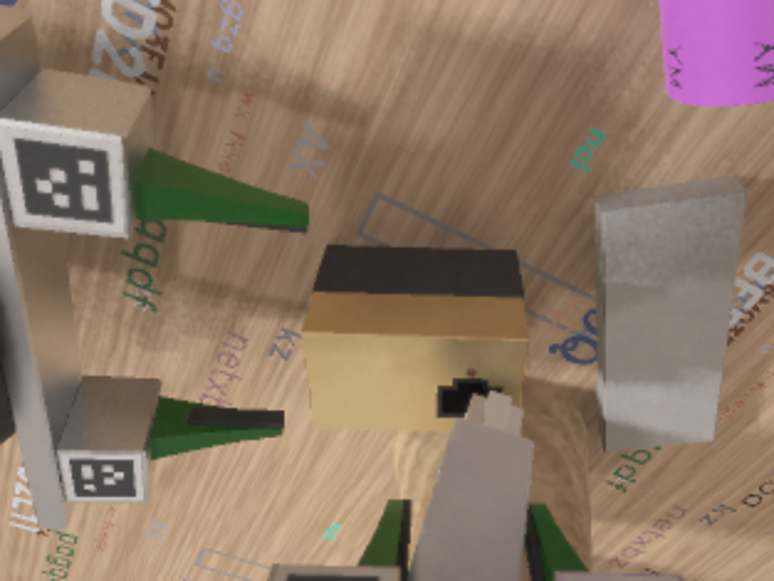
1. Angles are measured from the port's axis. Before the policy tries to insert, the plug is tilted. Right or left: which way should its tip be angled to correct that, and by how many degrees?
Left, 10 degrees
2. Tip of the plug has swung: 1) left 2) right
2
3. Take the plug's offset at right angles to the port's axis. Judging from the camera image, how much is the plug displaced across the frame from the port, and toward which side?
6 mm toward the right
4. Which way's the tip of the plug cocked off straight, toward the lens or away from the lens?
Away
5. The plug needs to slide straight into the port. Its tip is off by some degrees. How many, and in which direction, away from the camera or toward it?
8 degrees, away from the camera.
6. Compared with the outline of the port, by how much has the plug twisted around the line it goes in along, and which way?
Clockwise, 11°.
